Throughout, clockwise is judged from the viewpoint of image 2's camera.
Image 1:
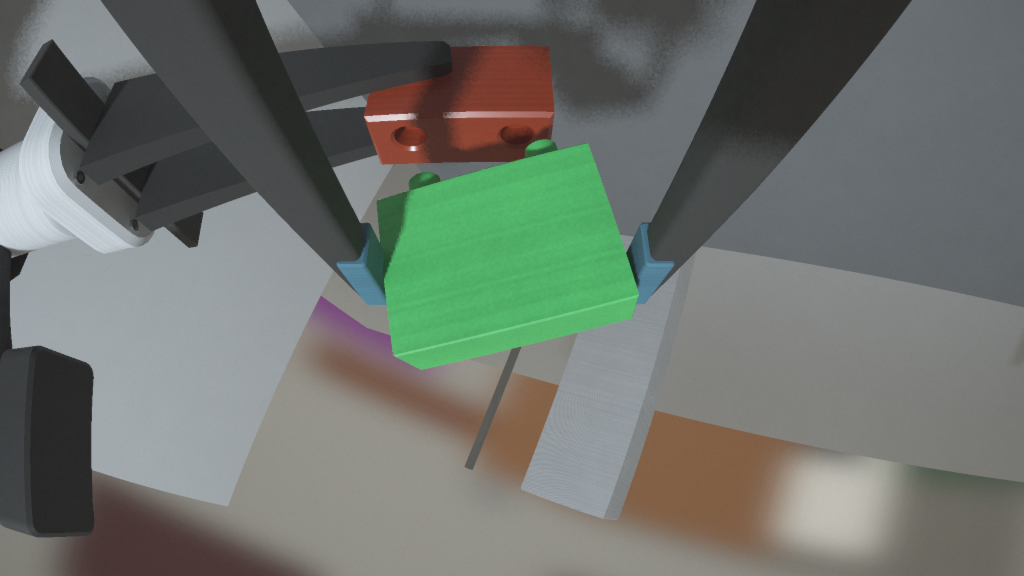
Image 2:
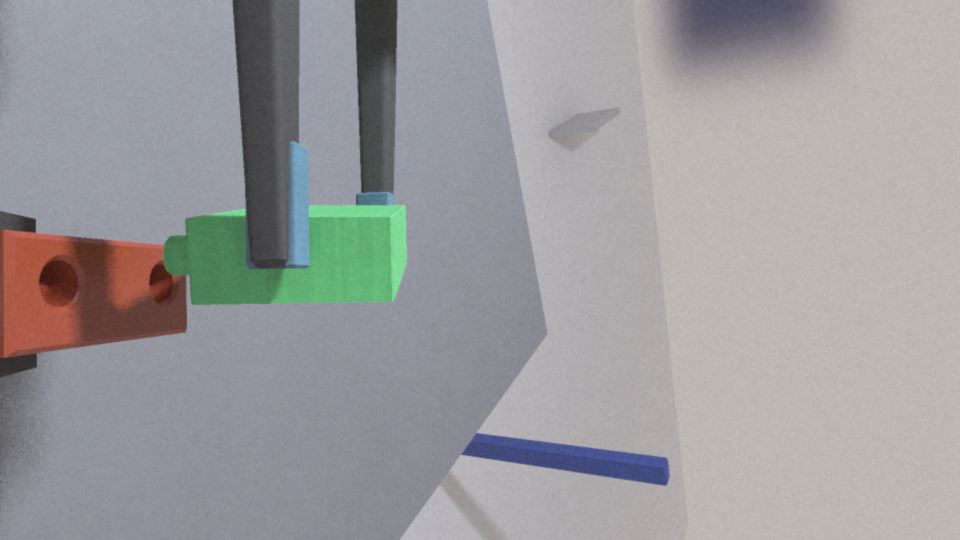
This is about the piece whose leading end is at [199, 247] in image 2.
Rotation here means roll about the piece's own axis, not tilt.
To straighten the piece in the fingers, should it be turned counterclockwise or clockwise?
Clockwise

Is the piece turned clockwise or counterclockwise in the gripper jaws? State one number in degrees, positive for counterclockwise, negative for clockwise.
10

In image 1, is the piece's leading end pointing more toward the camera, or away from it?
Away
